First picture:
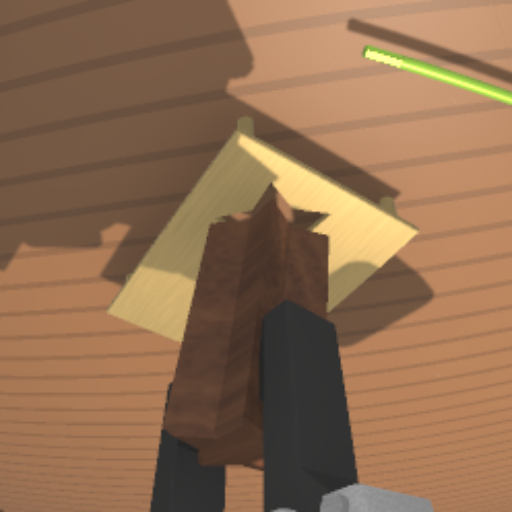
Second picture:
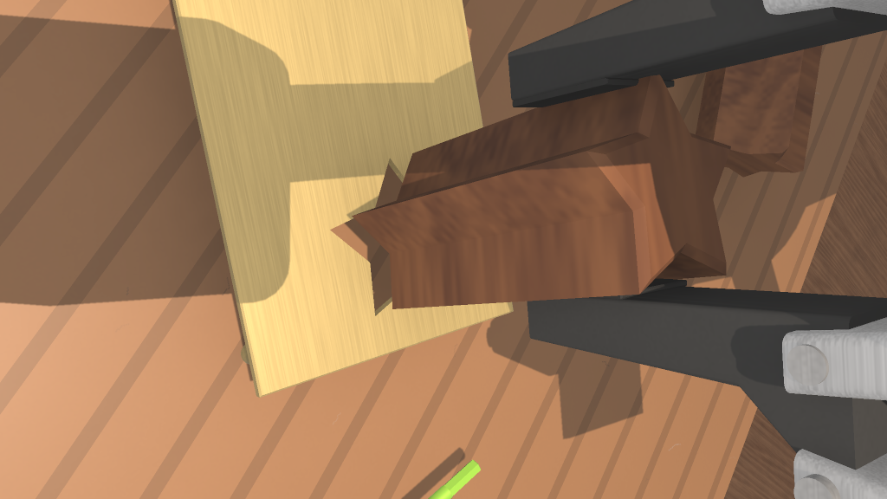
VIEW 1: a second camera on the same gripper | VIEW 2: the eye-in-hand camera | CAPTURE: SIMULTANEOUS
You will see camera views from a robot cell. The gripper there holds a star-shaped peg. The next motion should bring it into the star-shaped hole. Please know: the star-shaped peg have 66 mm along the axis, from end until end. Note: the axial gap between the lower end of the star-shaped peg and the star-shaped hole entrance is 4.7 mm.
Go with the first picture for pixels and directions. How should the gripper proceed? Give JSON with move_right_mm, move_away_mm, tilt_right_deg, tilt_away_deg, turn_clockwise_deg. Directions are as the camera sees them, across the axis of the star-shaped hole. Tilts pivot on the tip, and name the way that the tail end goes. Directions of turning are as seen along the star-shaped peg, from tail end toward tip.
{"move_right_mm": 1.4, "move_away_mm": 0.4, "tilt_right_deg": 6, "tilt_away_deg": -3, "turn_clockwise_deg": -6}
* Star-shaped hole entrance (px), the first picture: (273, 230)
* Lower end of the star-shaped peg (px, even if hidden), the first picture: (268, 239)
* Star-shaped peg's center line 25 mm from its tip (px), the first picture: (259, 307)
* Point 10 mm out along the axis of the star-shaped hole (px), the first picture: (273, 253)
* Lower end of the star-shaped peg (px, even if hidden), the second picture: (420, 235)
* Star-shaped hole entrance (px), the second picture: (404, 239)
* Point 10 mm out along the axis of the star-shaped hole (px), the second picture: (429, 239)
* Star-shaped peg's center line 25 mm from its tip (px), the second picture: (495, 221)
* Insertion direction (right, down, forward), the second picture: [-0.56, 0.00, 0.83]
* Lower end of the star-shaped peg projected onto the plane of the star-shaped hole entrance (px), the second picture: (409, 236)
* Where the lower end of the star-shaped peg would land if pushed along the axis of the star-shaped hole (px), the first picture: (268, 229)
